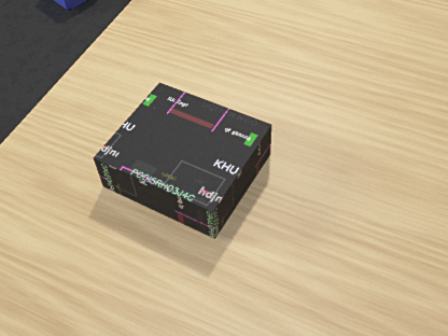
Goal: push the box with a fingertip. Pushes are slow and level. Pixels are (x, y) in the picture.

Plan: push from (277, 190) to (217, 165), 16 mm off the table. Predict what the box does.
It slides along with almost no turn.
